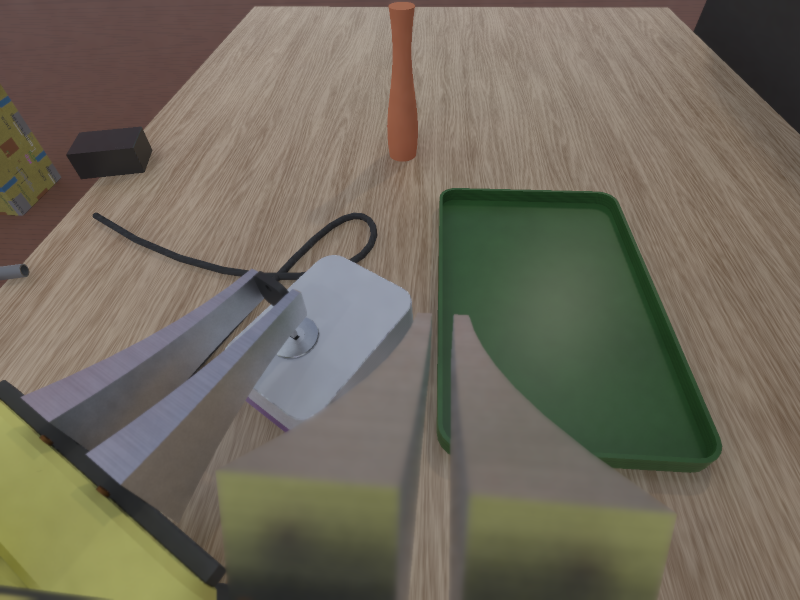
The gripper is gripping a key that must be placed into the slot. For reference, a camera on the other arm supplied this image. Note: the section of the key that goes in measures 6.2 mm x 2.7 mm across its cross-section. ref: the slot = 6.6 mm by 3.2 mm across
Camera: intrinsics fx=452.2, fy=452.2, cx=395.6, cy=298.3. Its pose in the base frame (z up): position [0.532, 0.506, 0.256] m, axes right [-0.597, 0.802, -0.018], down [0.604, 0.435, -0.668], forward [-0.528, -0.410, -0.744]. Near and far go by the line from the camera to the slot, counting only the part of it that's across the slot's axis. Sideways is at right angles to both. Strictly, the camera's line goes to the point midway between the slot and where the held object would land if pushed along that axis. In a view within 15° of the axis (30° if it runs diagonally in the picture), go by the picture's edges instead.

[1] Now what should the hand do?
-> Move the key 0.002 m further from the camera. Then slide it straight in.
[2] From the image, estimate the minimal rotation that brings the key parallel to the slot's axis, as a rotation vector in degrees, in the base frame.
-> [0, 0, 0]
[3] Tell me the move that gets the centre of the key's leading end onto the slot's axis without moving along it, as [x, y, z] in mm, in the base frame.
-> [-0.5, -1.9, 0.1]
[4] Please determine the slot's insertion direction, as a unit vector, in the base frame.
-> [-0.09, 0.00, -1.00]
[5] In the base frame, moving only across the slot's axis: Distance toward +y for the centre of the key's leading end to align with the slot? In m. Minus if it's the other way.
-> -0.002
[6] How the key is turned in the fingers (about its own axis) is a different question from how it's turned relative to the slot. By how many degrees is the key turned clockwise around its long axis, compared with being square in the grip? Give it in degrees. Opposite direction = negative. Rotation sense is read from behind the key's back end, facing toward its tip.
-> 6
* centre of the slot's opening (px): (293, 335)
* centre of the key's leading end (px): (294, 335)
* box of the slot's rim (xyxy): [287, 331, 300, 340]
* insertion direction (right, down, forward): [0.07, 0.61, 0.79]
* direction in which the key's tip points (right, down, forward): [0.07, 0.61, 0.79]
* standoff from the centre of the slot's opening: 0.003 m
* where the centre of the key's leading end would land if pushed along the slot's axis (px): (295, 338)
